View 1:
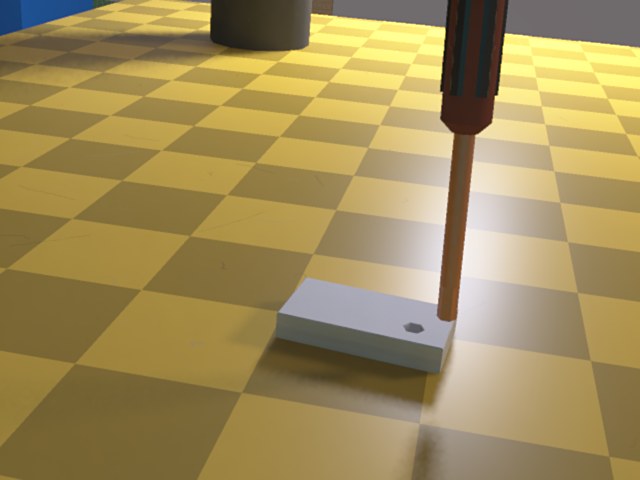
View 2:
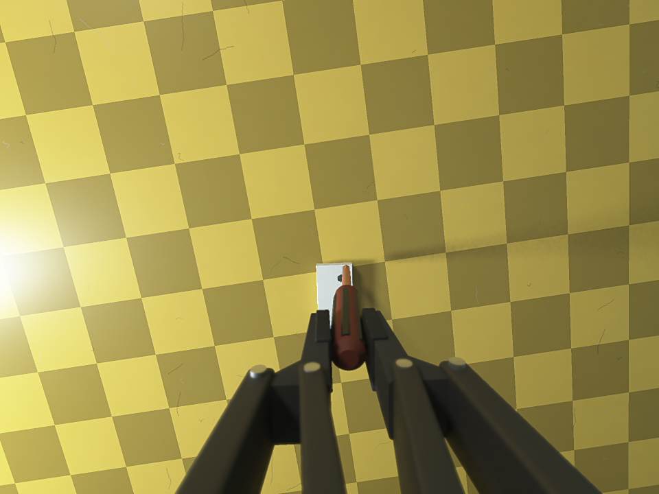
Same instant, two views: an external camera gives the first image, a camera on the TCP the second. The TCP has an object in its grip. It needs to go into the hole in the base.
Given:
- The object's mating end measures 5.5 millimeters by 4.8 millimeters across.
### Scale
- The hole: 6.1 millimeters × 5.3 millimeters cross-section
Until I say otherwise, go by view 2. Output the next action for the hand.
Tilt the object's rear end 4° right and 3° up in the image, pivoting on its leading end. Move the object 0.003 m left and 0.009 m down in the image. Then guide it straight in.
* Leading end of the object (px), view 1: (446, 318)
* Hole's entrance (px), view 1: (413, 327)
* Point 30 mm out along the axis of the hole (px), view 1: (426, 230)
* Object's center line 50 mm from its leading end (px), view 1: (464, 139)
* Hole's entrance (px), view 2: (341, 278)
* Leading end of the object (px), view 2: (346, 268)
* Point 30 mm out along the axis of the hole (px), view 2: (344, 290)
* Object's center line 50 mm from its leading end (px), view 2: (346, 293)
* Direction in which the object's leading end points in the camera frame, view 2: [0.04, -0.21, 0.98]
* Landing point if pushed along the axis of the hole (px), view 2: (345, 266)
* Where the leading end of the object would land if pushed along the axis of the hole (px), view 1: (443, 339)

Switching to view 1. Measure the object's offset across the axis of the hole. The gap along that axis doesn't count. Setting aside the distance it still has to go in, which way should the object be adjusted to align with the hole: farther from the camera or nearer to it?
Farther

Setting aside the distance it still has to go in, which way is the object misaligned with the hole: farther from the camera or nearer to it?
Nearer
